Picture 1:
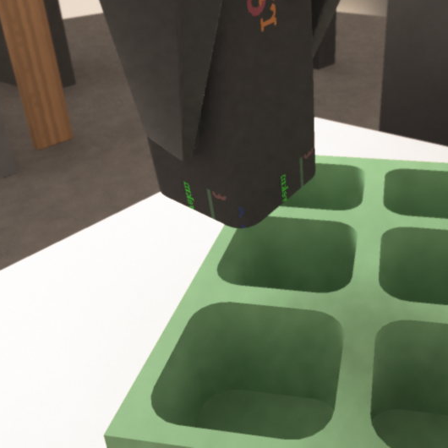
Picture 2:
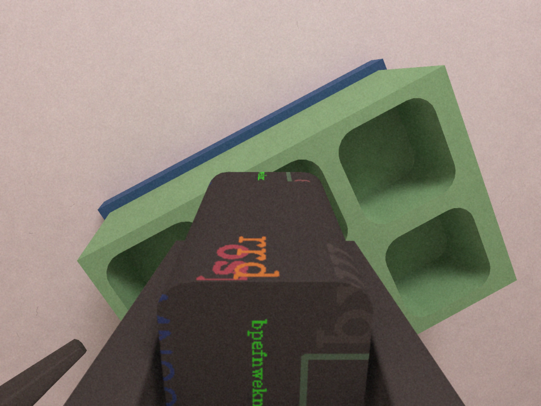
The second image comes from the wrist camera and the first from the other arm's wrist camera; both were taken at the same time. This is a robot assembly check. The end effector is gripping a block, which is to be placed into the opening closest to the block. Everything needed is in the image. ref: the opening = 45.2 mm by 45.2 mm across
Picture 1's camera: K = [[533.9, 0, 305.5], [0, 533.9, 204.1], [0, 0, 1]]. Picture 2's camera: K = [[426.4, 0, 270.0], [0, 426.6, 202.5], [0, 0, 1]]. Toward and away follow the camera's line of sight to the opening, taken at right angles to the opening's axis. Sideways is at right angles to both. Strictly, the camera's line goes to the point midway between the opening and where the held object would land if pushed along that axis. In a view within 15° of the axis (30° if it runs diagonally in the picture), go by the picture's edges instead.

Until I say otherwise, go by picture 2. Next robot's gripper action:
Tilt the block's rear end 9.6° to the right, pivoting on its tip. Twist it 26.7° anticlockwise, as seen from its rear end. Move the block 7.8 mm to the right and 14.9 mm away from the viewer. Then push it straight in.
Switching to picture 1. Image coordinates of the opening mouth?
[290, 250]
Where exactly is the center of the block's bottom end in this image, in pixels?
[238, 179]
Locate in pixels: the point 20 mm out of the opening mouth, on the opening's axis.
[289, 199]
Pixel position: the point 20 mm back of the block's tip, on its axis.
[231, 123]
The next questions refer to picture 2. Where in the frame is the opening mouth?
[287, 222]
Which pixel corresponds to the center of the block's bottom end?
[265, 226]
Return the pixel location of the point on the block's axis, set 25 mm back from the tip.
[265, 259]
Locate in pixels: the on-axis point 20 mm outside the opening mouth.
[298, 239]
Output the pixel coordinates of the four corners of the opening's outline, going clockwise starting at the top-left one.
[214, 202], [312, 150], [354, 241], [264, 290]
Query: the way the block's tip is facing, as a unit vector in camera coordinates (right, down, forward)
[-0.01, -0.33, 0.94]
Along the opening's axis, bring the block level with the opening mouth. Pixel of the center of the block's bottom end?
[254, 202]
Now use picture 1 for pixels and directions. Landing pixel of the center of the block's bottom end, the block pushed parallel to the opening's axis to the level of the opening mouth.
[244, 259]
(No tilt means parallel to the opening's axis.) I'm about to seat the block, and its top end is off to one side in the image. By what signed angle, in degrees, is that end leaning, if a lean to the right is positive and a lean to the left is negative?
-2.6°
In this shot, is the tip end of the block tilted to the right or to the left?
It's tilted to the right.
